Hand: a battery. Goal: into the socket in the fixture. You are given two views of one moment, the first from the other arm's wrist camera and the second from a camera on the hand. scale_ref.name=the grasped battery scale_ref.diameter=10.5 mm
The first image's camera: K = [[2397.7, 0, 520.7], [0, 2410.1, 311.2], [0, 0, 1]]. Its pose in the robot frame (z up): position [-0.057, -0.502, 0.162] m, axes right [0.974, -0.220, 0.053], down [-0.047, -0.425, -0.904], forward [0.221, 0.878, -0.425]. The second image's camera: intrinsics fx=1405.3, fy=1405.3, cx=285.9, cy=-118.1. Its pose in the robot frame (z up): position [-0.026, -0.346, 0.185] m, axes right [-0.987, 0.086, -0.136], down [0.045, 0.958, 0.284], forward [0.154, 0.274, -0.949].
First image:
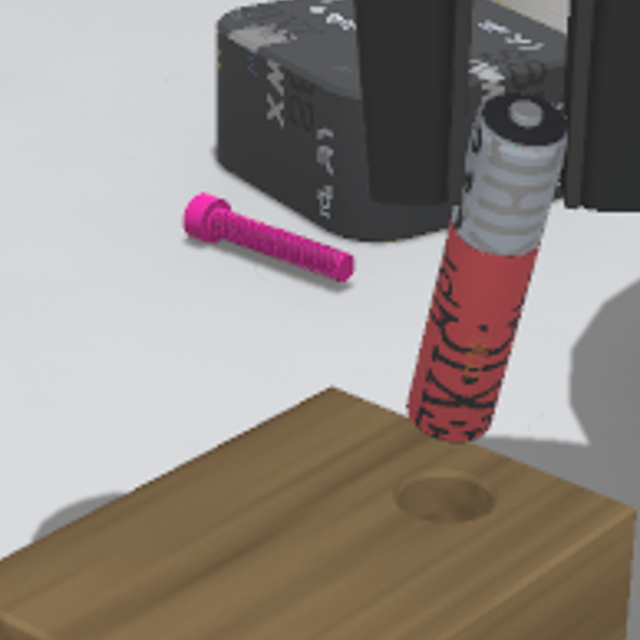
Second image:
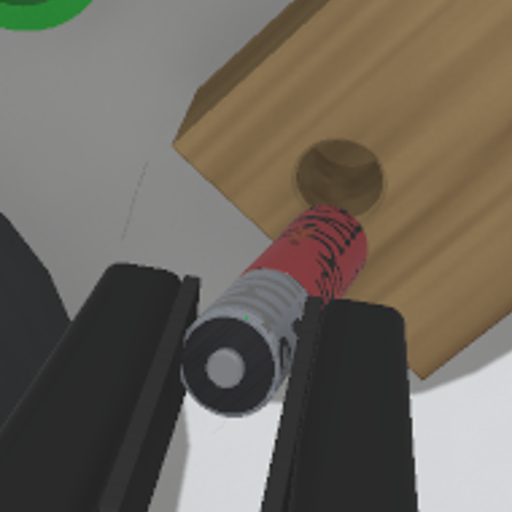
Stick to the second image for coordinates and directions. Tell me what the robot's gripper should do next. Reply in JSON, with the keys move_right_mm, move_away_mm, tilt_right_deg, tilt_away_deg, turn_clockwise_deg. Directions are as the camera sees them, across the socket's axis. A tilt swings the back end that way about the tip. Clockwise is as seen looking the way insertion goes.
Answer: {"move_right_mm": -0.2, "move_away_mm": -4.2, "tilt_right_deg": 9, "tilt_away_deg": 14, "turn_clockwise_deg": 0}

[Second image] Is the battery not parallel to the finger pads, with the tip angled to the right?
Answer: Yes

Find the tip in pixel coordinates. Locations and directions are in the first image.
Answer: (448, 414)

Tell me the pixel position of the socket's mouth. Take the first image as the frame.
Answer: (445, 495)

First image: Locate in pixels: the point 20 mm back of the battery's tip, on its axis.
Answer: (481, 287)

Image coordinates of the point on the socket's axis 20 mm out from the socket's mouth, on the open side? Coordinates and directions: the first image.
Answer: (452, 345)

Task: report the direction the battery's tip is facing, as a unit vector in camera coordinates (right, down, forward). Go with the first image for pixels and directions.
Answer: [-0.21, 0.76, 0.62]

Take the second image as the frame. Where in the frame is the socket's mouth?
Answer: (339, 182)

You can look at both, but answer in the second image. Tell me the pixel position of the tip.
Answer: (328, 245)

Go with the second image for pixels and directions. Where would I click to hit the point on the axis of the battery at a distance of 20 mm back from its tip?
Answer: (289, 291)

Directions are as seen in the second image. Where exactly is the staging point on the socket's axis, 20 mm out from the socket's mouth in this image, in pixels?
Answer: (322, 263)

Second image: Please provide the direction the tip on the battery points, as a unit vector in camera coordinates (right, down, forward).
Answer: [0.25, -0.02, 0.97]

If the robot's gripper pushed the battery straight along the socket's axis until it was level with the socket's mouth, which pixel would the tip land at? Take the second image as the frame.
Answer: (335, 210)

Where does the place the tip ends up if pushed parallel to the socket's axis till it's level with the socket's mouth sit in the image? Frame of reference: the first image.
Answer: (445, 478)

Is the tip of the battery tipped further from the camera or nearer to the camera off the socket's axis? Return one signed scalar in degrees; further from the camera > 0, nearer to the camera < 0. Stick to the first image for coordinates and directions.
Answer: 14

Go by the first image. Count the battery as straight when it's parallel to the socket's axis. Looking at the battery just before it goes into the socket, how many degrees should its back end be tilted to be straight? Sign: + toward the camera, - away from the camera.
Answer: -14°
